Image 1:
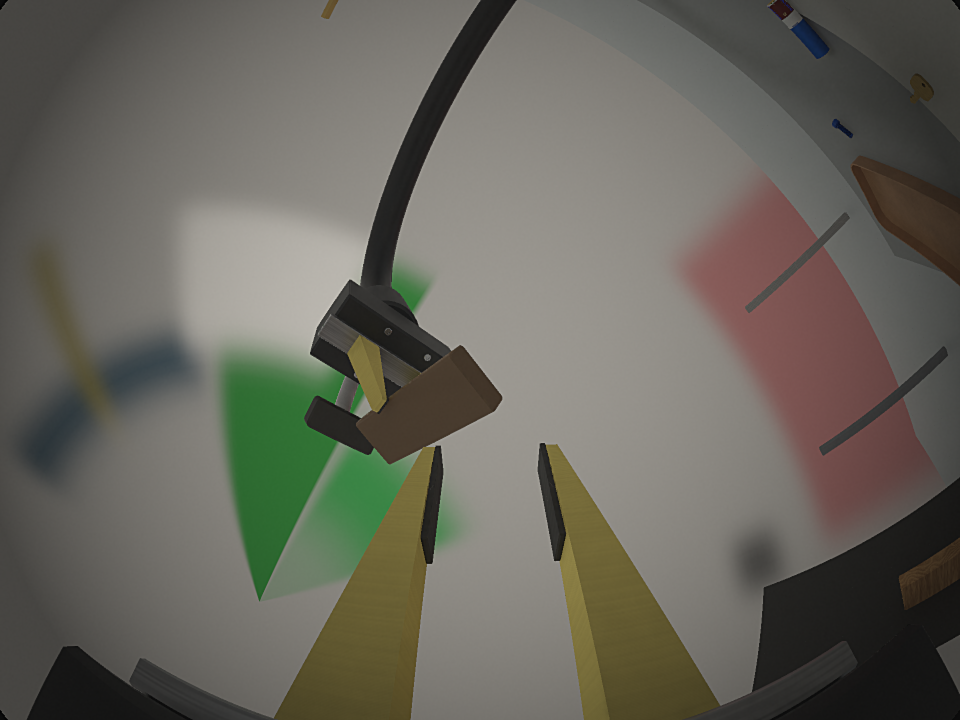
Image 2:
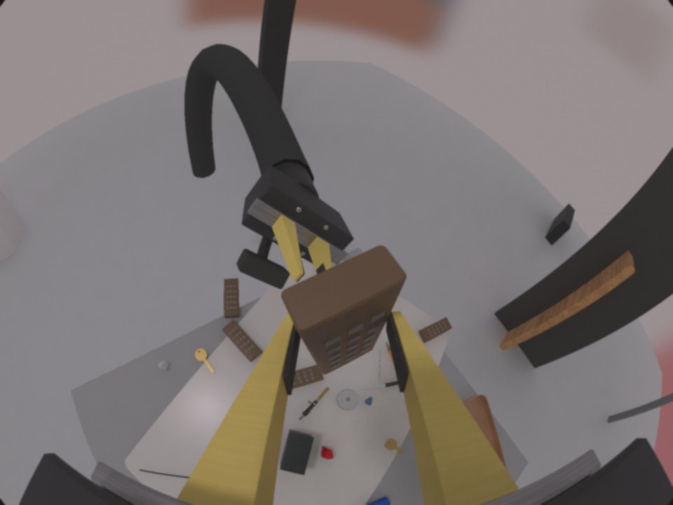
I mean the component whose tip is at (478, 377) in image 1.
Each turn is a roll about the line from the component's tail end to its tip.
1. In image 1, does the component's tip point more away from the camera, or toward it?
Toward
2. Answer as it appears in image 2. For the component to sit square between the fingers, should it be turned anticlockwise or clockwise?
Clockwise
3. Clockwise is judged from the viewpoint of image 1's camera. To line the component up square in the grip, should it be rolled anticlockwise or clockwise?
Anticlockwise
